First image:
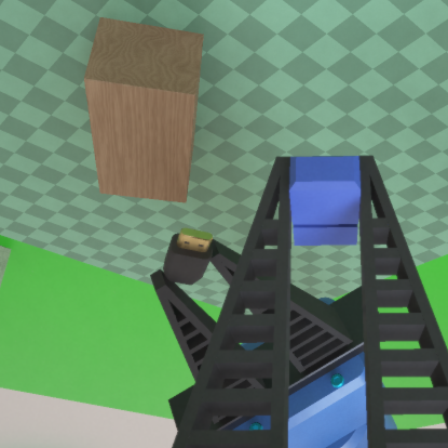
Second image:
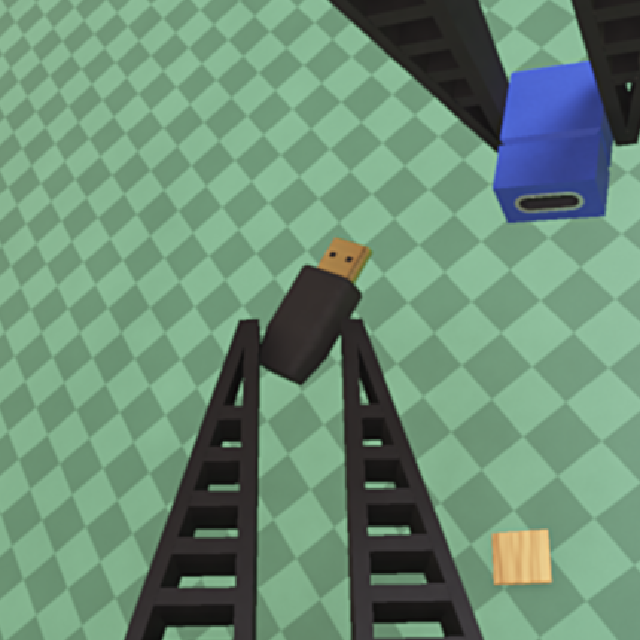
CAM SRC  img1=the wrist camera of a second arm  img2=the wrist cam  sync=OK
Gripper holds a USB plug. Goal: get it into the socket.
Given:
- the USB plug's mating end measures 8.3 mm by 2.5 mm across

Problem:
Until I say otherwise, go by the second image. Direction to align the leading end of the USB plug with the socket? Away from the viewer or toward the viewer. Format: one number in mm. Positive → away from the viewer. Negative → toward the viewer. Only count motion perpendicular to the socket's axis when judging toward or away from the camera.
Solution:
-14.6
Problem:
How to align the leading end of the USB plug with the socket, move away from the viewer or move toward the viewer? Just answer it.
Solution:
toward
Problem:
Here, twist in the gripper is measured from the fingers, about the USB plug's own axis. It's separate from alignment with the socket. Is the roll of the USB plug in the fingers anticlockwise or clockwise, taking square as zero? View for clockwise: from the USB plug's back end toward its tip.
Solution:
anticlockwise
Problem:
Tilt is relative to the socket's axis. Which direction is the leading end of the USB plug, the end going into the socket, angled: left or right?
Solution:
right
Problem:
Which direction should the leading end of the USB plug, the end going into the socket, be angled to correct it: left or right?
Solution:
left
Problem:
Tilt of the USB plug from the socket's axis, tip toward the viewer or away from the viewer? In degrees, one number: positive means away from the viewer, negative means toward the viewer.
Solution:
-11
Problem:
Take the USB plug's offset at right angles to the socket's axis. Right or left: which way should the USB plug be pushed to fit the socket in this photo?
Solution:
It should be pushed to the right.
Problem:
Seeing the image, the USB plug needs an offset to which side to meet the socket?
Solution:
The right
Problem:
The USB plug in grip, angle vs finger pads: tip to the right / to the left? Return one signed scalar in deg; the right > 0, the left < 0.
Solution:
30
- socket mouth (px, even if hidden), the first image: (325, 229)
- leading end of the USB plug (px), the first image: (197, 233)
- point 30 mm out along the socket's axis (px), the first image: (326, 285)
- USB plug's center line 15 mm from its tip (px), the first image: (187, 259)
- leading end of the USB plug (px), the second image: (353, 244)
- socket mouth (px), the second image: (548, 202)
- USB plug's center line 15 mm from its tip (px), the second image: (310, 319)
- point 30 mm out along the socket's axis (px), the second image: (524, 382)
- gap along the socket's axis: 4.2 mm
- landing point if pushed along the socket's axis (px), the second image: (358, 223)
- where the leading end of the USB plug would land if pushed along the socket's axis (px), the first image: (194, 224)
